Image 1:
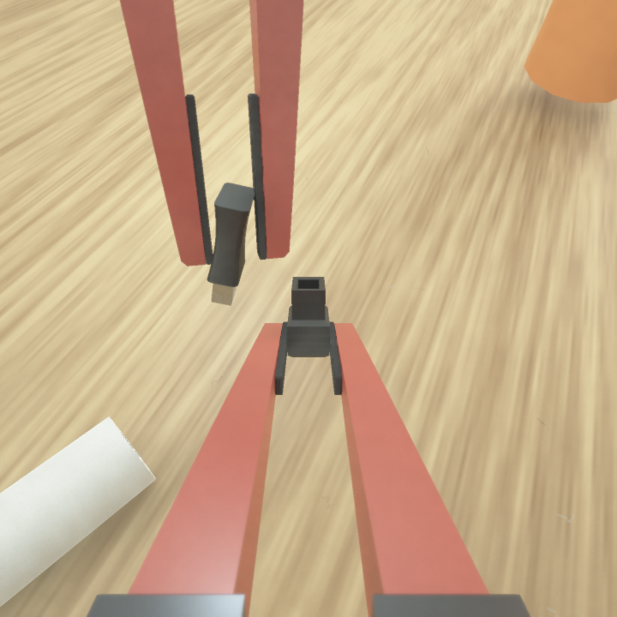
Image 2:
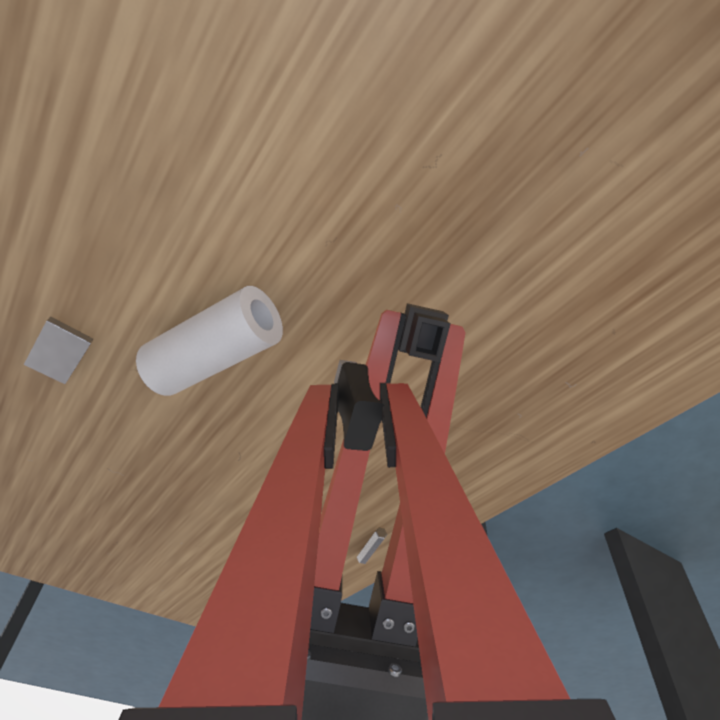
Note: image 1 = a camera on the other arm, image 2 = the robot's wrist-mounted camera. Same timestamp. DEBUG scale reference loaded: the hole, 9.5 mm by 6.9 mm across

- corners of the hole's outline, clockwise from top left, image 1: (298, 278), (318, 278), (319, 288), (297, 288)

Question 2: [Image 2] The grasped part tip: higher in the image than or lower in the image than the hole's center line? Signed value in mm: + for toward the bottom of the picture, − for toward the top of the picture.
10.0

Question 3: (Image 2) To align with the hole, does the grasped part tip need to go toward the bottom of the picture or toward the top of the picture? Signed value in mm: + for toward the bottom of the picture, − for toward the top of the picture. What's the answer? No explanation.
-10.0
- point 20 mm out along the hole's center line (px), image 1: (308, 222)
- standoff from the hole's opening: 1.7 mm
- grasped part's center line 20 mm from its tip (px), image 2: (356, 404)
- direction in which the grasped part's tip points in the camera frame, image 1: [-0.21, 0.79, 0.57]
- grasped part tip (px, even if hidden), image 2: (345, 371)
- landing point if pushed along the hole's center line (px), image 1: (224, 301)
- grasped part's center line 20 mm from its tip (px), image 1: (231, 235)
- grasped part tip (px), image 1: (223, 296)
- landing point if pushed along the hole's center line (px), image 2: (345, 370)
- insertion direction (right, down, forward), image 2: [-0.03, -0.22, 0.97]

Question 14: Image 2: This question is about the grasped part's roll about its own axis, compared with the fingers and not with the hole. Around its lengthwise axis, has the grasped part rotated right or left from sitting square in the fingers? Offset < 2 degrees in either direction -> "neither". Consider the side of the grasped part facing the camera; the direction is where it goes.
right
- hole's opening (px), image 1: (308, 283)
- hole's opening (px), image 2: (429, 339)

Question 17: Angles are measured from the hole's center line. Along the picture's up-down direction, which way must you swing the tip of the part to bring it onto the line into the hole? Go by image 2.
Downward
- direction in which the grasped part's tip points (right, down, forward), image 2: [-0.19, -0.46, 0.87]
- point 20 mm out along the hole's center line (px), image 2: (441, 352)
